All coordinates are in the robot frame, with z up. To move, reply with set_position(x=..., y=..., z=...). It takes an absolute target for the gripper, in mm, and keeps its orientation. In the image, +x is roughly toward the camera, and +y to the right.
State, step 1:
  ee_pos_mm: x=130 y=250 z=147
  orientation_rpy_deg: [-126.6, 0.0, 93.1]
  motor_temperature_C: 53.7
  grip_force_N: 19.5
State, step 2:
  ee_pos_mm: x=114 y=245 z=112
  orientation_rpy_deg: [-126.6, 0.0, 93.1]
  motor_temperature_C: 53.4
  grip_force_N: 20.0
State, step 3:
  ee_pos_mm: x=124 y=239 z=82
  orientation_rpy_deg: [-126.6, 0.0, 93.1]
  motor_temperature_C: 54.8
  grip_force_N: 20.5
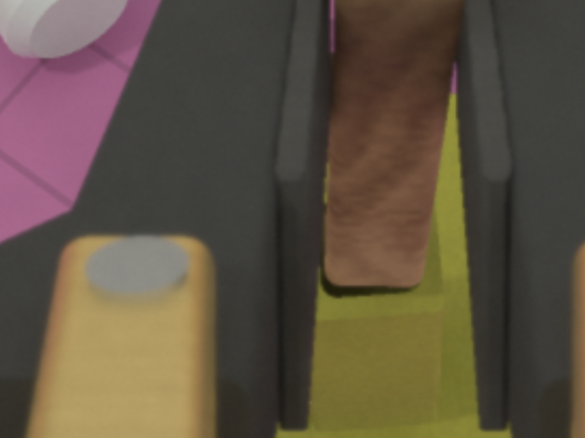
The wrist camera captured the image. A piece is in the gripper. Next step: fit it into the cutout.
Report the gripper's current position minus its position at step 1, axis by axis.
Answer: x=-6 y=-11 z=-65
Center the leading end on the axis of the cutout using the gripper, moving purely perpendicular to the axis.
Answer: set_position(x=124, y=238, z=82)
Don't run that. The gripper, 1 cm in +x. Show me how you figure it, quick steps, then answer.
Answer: Now at x=124 y=239 z=82
Move by x=10 y=0 z=0
x: 124 + 10 = 134
y: 239 + 0 = 239
z: 82 + 0 = 82
Answer: set_position(x=134, y=239, z=82)
